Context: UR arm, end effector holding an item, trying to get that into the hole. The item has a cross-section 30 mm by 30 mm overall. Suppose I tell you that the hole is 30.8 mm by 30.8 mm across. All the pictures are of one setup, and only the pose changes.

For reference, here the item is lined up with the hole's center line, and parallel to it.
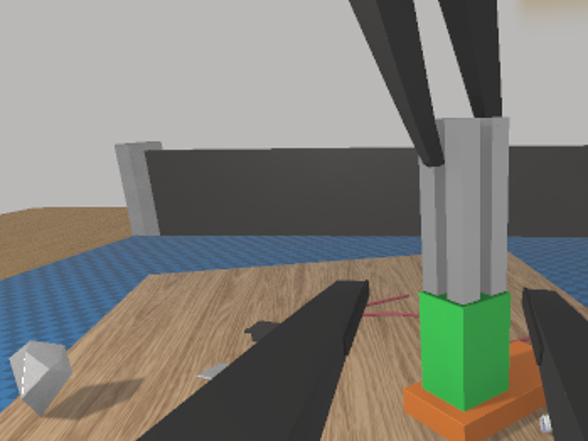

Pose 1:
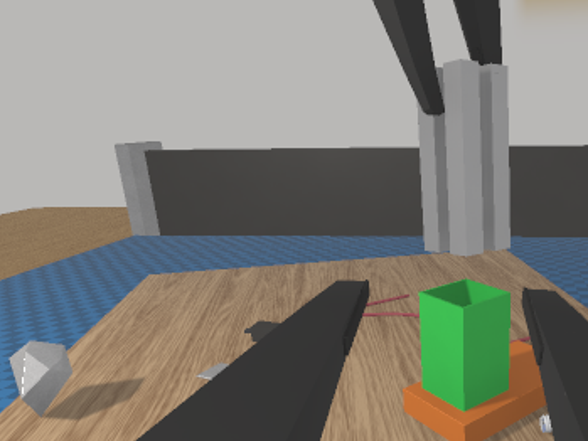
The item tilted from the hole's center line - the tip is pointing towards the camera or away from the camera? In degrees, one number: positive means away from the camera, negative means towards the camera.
-5
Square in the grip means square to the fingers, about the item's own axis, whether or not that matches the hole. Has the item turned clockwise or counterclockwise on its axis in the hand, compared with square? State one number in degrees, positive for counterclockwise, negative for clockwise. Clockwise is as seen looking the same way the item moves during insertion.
1
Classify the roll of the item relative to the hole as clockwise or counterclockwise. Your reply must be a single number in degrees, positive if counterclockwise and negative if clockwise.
1
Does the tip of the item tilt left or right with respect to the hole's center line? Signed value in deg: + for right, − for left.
1
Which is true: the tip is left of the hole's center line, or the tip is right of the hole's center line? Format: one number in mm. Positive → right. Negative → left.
1
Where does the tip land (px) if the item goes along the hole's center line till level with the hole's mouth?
x=467, y=293

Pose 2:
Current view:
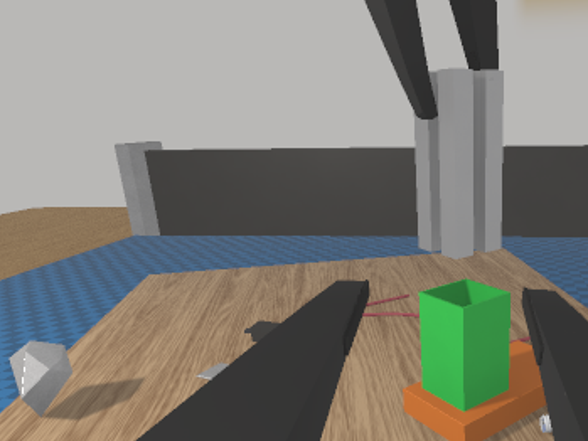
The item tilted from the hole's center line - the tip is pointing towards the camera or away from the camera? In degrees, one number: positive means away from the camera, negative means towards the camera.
0
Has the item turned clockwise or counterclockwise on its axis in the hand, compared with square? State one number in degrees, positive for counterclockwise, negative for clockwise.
0
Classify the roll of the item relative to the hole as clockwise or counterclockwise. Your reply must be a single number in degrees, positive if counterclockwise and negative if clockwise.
-2
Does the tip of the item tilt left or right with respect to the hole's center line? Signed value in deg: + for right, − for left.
0
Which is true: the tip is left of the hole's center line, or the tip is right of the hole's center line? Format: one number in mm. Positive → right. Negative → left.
-2
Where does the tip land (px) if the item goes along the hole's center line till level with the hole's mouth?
x=460, y=287
